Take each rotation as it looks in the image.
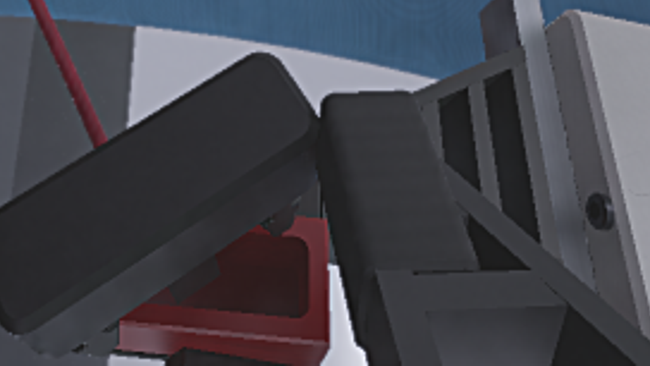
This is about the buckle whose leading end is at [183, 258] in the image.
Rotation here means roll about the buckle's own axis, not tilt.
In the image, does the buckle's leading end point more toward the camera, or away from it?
Away

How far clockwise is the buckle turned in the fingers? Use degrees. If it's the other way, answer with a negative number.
-27
